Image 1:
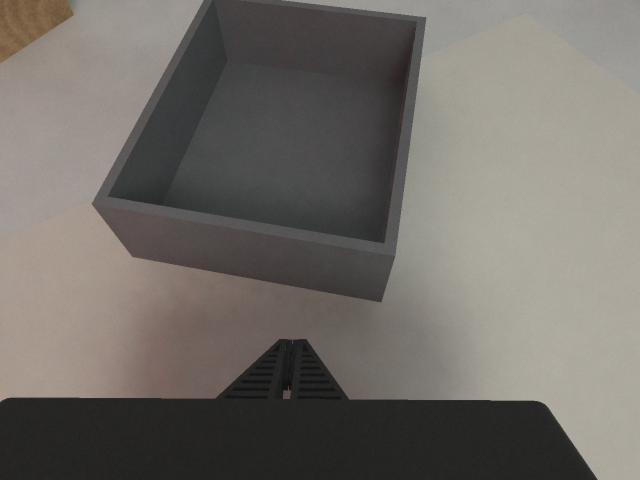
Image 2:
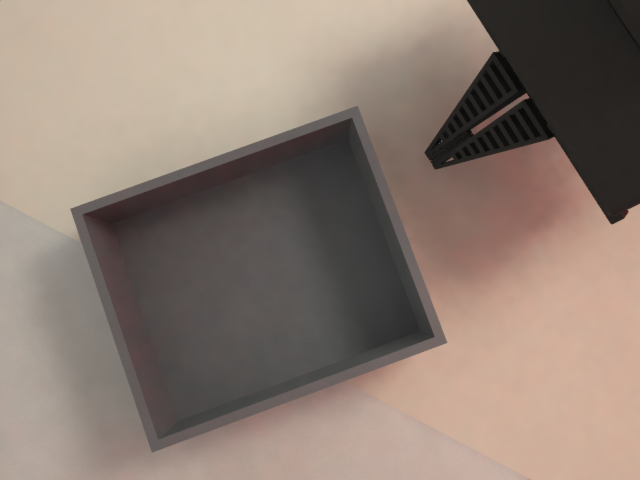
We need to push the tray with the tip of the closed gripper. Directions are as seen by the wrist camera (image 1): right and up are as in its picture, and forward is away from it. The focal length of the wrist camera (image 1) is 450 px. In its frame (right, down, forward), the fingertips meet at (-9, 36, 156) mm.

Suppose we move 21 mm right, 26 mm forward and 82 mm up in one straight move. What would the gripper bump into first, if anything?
The tray

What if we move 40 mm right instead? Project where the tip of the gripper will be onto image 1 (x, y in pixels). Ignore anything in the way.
(408, 343)

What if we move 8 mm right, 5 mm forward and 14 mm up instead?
(315, 302)

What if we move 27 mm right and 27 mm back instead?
(381, 365)

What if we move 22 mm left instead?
(229, 343)

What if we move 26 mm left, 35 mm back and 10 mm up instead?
(189, 336)
